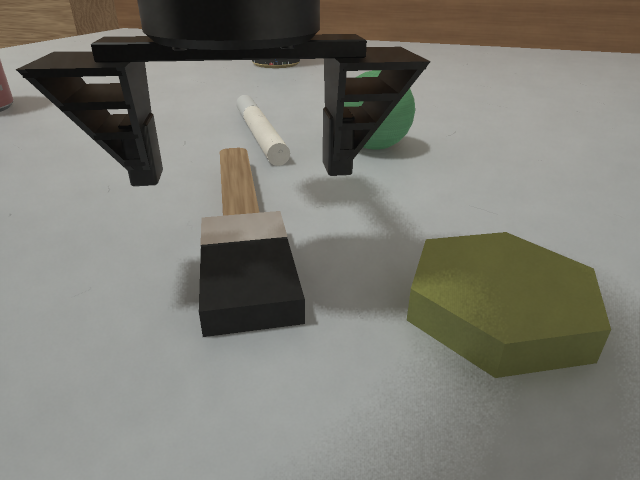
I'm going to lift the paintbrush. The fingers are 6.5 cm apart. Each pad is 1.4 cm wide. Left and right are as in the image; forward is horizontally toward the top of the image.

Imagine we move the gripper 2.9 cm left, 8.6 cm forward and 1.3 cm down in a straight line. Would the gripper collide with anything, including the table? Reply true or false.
false
